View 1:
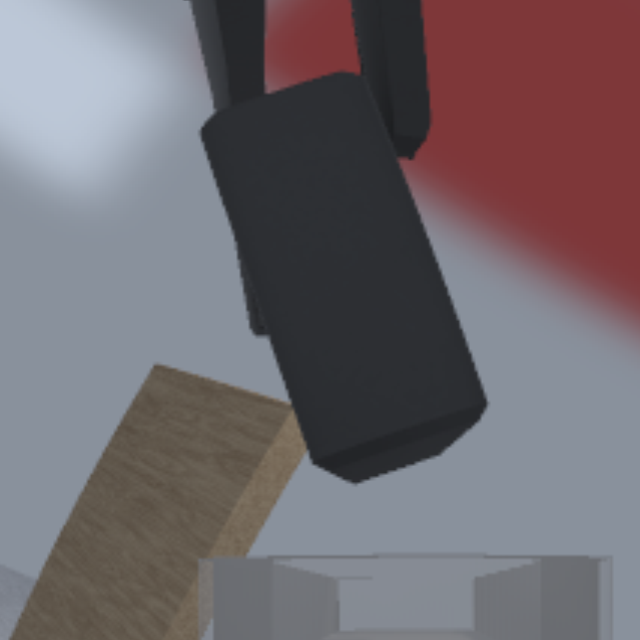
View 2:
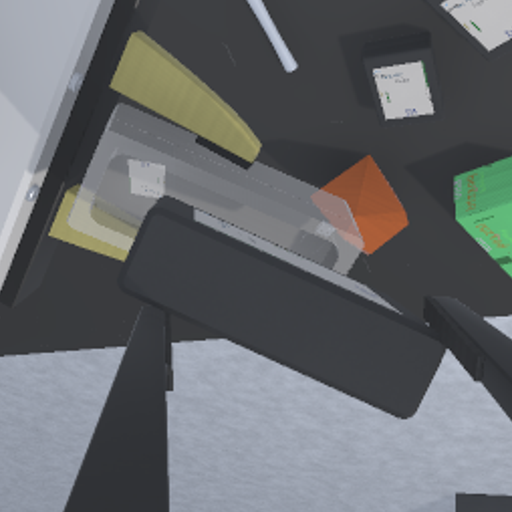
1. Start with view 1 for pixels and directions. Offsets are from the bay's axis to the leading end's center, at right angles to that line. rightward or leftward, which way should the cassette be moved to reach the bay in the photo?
rightward

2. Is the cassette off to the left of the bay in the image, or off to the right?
It's off to the left.

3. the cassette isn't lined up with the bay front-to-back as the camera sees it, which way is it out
back, away from the camera

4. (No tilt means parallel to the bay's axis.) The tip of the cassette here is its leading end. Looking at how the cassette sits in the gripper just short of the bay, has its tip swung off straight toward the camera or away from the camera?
Its tip has swung 7° away from the camera.

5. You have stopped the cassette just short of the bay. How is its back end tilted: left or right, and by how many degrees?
Left, 19°

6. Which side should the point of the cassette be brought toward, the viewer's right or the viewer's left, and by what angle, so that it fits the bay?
The viewer's left, 19°
